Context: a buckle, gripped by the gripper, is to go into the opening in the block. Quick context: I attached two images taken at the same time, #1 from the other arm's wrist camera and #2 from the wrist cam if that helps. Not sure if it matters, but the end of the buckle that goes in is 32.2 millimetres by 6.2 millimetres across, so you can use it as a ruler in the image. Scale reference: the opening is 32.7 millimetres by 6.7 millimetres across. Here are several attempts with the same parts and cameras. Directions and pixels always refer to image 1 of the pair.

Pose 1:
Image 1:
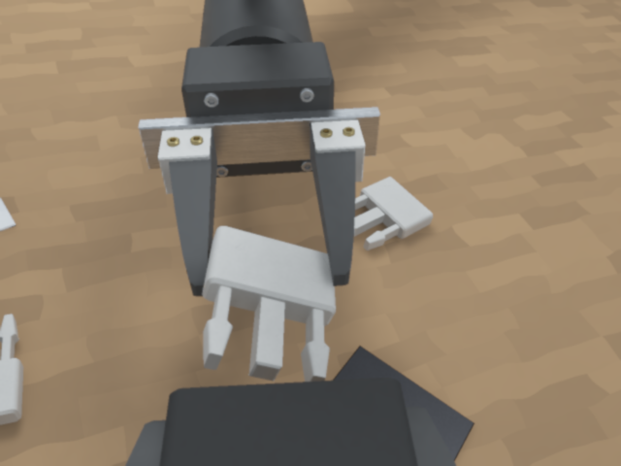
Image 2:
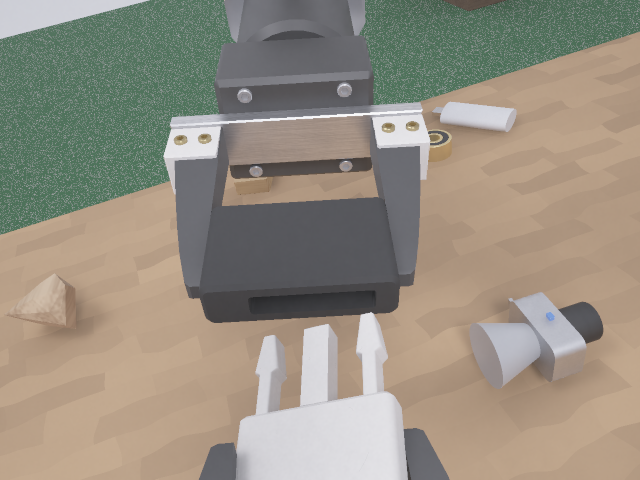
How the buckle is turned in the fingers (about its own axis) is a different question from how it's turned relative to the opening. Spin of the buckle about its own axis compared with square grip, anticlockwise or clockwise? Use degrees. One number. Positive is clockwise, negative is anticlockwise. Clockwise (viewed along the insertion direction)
-21
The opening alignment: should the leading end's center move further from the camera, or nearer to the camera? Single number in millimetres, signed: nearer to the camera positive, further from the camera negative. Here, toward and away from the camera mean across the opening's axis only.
2.0
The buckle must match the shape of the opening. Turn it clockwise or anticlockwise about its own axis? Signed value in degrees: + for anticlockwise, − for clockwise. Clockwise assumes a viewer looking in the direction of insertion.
-20
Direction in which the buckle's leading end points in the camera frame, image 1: [0.01, 0.65, -0.76]

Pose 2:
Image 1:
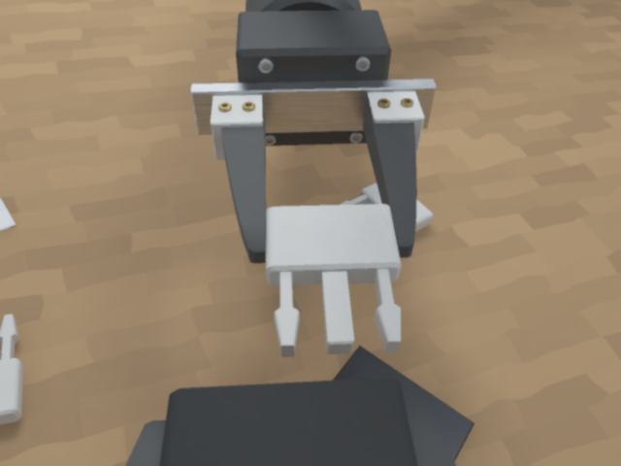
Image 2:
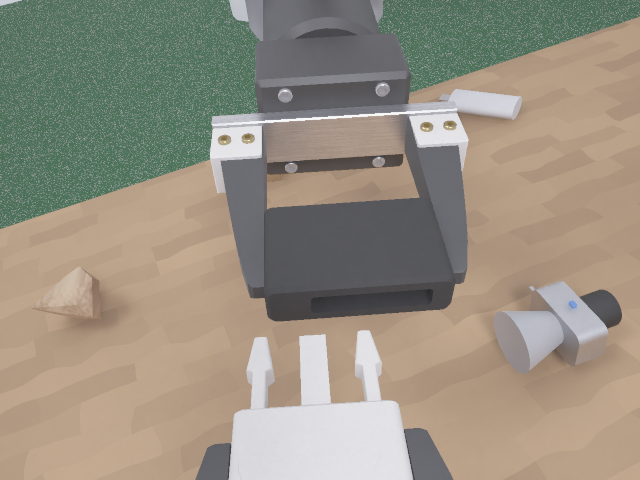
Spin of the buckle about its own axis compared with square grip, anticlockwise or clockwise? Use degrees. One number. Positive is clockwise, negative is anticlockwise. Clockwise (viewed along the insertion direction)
0
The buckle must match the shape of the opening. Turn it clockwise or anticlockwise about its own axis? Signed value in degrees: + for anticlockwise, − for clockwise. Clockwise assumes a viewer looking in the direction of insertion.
0
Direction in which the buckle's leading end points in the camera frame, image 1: [0.05, 0.77, -0.63]

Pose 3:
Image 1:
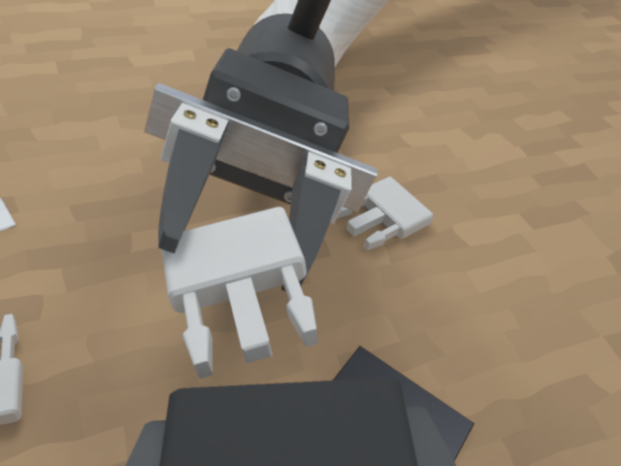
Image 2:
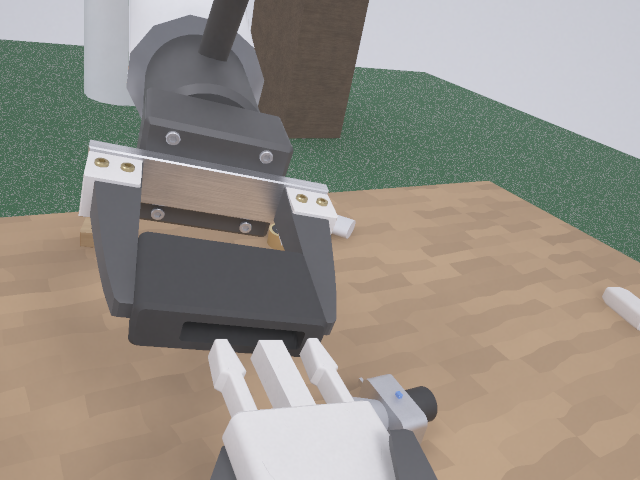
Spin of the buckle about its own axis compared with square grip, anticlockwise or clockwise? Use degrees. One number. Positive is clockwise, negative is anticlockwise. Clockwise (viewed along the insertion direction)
28
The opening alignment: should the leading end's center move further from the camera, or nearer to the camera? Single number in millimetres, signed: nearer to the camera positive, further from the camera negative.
-4.7
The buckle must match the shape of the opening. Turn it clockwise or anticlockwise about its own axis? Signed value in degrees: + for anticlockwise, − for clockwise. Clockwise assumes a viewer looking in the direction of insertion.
6
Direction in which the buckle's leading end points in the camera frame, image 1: [0.28, 0.65, -0.71]
